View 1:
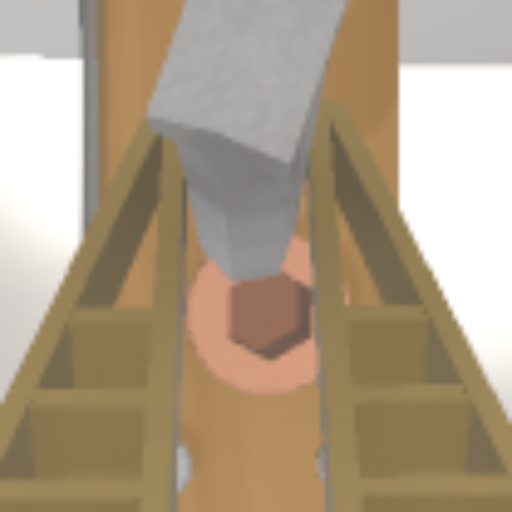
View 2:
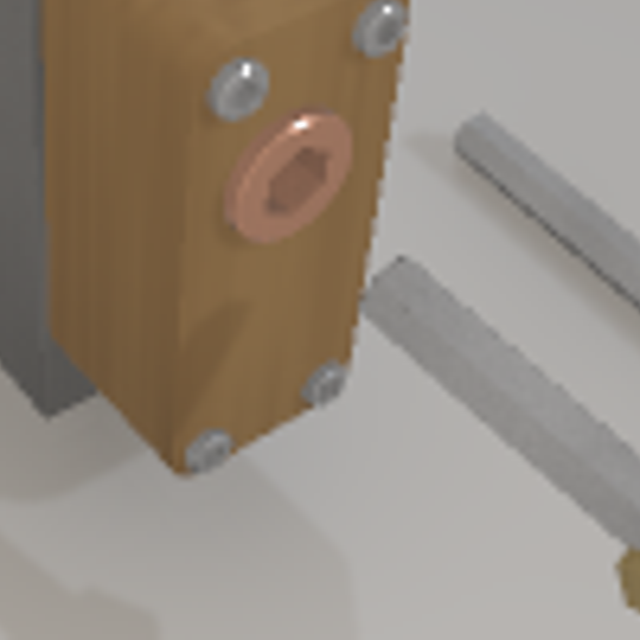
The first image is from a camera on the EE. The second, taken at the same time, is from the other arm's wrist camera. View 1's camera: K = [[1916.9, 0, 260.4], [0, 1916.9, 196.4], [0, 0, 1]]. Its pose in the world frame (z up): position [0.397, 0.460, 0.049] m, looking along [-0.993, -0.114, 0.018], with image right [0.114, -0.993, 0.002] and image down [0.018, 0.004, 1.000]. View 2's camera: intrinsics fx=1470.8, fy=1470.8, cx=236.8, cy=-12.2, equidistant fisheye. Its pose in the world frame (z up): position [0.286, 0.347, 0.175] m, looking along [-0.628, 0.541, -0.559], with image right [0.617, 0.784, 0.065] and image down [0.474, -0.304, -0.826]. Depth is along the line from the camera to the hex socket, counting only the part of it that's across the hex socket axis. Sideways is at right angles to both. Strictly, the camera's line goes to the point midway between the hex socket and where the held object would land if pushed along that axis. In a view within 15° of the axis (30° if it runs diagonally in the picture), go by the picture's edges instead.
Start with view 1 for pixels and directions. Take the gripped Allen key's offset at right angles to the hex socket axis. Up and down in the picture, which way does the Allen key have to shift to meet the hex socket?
Down
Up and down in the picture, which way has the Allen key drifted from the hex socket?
Up
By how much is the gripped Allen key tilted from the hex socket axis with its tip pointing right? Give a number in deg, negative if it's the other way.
6
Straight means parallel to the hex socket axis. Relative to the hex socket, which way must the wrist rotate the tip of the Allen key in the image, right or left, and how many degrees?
Left, 6 degrees
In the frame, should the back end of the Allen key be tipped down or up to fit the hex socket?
down
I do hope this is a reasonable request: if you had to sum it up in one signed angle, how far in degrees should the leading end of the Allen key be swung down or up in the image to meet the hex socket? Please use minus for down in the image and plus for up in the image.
+9°
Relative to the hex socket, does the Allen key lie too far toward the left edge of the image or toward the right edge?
It lies too far toward the left edge.
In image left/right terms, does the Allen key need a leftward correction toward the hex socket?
No
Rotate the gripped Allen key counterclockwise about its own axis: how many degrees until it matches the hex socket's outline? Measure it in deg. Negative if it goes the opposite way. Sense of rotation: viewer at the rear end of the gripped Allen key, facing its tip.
20
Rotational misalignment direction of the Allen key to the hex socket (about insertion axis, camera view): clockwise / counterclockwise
clockwise
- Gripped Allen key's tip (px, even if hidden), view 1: [248, 238]
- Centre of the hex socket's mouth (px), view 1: [269, 313]
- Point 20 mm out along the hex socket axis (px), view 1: [294, 329]
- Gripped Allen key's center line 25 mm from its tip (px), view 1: [247, 205]
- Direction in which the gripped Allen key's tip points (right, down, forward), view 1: [-0.01, 0.14, 0.99]
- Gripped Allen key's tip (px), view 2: [383, 282]
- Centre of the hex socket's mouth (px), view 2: [297, 181]
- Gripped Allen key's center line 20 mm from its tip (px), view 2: [512, 395]
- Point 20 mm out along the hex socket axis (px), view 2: [417, 283]
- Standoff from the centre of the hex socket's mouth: 12 mm
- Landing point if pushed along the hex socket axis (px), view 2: [314, 223]
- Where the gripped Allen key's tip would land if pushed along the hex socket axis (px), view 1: [235, 233]
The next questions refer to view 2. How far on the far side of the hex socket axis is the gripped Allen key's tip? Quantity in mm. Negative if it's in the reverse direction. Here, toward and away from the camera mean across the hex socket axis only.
9
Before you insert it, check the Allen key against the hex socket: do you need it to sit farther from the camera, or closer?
Closer
